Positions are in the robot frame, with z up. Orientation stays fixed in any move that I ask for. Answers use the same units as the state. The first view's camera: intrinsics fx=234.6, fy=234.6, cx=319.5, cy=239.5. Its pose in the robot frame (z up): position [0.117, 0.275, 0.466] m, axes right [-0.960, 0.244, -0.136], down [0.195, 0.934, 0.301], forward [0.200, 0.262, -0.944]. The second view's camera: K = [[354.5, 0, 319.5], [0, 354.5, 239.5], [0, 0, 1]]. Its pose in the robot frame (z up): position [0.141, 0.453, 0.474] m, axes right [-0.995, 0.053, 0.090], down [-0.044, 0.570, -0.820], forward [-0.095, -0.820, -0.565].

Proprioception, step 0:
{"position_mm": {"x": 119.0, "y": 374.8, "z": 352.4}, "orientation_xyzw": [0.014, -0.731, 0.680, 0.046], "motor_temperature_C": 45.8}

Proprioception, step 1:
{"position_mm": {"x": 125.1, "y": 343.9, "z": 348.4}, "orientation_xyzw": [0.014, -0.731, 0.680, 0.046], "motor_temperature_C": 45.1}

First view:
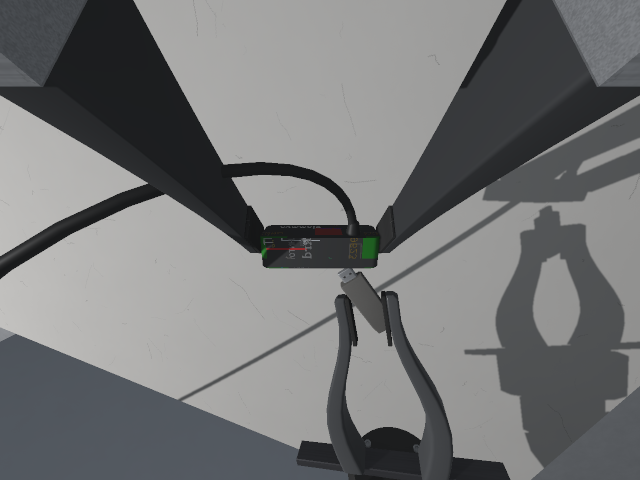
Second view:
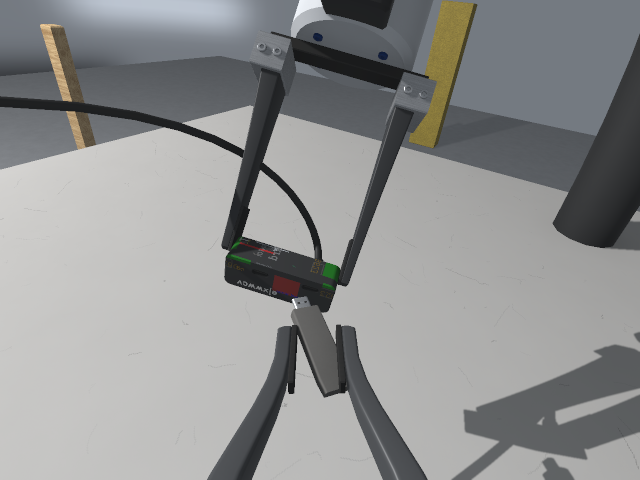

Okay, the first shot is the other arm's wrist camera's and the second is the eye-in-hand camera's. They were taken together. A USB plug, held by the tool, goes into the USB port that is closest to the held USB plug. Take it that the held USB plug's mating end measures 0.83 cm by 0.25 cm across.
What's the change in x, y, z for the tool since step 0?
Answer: {"x": 6.1, "y": -30.9, "z": -4.0}
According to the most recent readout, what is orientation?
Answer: [0.014, -0.731, 0.680, 0.046]
